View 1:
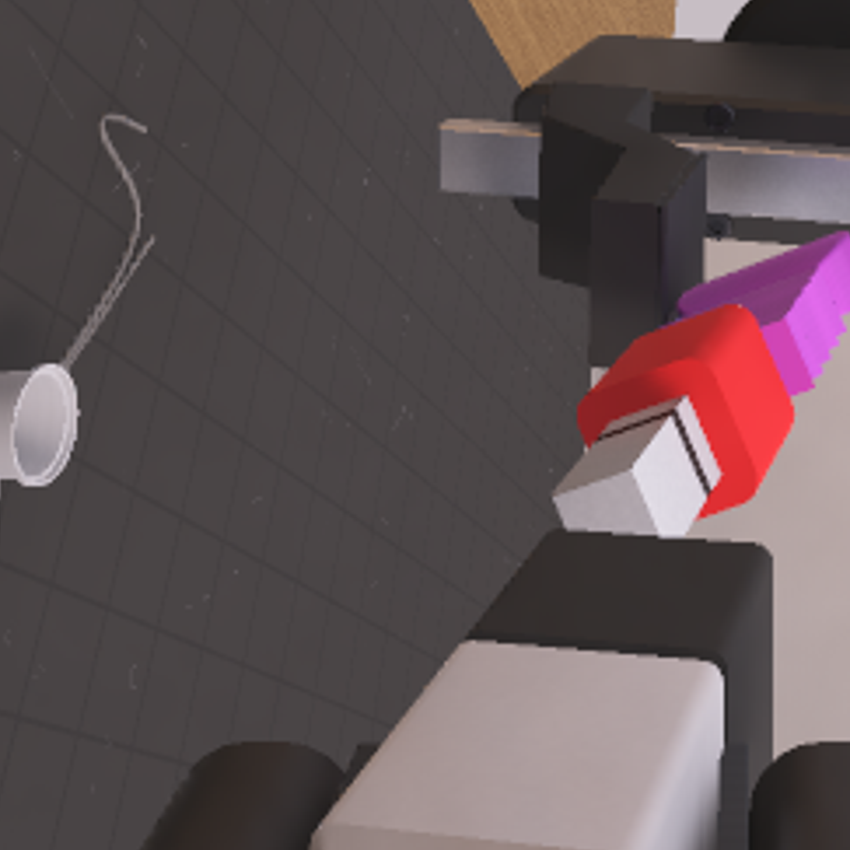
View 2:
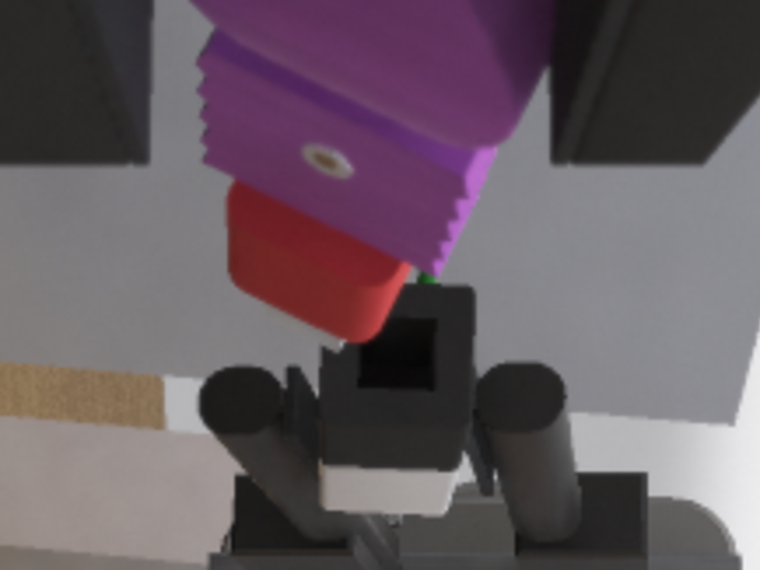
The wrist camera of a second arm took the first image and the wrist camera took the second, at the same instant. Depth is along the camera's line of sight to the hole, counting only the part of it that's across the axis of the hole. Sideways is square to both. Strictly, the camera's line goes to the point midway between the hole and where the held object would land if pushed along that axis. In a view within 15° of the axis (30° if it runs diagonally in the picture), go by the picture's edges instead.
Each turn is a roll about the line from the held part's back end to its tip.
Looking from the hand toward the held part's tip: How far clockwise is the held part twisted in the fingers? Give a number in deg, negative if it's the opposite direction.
+26

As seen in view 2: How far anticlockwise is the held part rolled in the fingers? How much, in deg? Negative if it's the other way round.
-26

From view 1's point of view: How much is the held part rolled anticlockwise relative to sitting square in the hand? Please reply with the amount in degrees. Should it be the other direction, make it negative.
+26

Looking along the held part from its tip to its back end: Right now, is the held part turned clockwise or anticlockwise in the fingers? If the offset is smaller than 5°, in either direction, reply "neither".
anticlockwise
